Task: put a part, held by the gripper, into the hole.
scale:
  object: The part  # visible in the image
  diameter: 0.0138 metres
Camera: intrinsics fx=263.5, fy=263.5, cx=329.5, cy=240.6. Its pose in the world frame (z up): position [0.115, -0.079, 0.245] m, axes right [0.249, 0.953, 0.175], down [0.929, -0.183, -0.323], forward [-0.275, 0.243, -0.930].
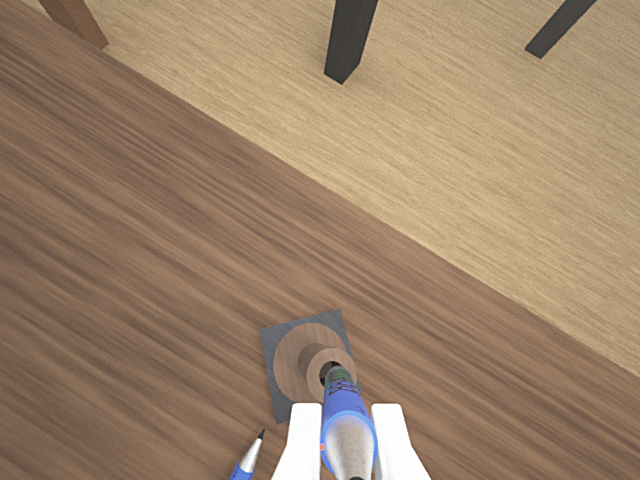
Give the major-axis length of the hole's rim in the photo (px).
29
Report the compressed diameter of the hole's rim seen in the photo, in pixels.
26
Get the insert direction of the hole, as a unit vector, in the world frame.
[0.00, 0.00, -1.00]
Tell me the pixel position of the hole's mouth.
(332, 375)
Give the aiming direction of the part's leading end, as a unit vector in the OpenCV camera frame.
[0.00, 0.30, 0.95]
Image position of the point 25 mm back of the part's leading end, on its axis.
(340, 392)
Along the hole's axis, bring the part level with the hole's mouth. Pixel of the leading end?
(334, 376)
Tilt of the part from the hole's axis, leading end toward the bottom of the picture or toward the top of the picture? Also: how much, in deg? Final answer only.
1° up
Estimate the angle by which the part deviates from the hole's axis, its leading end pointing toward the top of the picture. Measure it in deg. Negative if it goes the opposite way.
1
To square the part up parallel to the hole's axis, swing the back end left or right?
Right
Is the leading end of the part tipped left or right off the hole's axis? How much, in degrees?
10° right
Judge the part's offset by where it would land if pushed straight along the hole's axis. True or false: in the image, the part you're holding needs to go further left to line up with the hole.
True
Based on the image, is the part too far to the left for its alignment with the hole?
No
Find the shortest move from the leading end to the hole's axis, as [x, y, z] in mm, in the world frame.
[-1.0, -0.9, 0.0]
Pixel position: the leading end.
(338, 380)
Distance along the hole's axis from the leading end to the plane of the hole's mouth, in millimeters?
Unclear from nearly end-on: roughly 4 to 21 mm. A look from the side would help.
